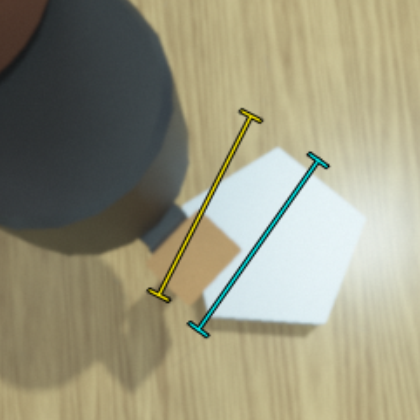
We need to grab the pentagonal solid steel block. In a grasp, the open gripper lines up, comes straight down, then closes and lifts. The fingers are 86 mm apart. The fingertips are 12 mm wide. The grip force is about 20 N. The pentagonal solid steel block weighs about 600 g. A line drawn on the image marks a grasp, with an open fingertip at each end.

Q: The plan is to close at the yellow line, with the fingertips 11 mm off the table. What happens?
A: It slips out as the fingers close.
